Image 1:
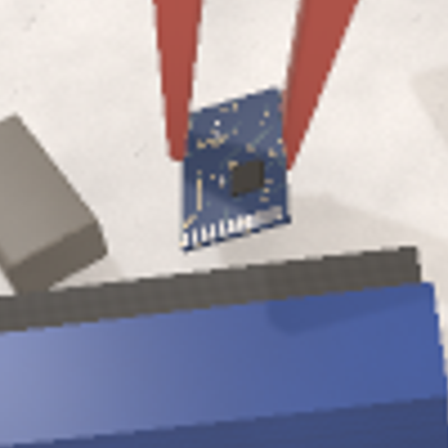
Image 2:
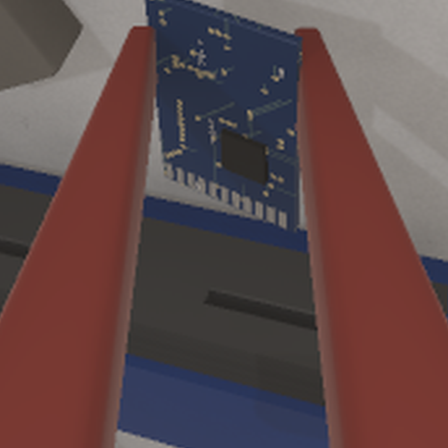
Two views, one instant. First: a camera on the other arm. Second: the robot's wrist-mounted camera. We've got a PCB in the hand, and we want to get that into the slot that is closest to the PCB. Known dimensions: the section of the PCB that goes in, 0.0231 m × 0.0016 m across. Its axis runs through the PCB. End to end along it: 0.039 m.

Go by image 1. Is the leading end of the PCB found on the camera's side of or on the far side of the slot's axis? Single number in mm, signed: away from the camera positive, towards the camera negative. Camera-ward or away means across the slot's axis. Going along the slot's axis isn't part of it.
6.1
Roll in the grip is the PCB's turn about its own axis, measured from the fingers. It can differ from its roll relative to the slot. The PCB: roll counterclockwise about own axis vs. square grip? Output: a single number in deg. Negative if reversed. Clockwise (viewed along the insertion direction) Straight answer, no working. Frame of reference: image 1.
-27
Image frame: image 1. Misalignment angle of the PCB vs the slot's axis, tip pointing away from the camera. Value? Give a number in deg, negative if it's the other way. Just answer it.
0
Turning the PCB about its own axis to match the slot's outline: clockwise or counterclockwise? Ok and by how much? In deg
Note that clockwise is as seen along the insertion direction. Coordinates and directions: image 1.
13 degrees counterclockwise
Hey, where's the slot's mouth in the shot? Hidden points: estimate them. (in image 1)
(280, 287)
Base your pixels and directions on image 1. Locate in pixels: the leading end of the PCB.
(235, 236)
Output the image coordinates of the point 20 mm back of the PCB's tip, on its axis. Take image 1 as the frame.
(232, 165)
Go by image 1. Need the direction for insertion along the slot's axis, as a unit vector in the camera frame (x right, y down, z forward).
[0.07, 0.80, -0.60]
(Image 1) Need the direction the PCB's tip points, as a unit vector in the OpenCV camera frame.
[0.07, 0.80, -0.60]
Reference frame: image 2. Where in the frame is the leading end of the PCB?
(229, 201)
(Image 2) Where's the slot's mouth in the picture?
(277, 312)
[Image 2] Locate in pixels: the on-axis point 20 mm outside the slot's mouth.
(277, 237)
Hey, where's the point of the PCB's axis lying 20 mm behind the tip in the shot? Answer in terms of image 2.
(225, 113)
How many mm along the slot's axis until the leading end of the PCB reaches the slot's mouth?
18.9 mm
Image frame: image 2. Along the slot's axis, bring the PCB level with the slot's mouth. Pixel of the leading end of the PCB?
(233, 271)
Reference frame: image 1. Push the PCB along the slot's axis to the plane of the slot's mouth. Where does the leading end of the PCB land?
(238, 309)
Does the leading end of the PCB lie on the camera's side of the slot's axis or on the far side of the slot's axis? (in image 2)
Far side
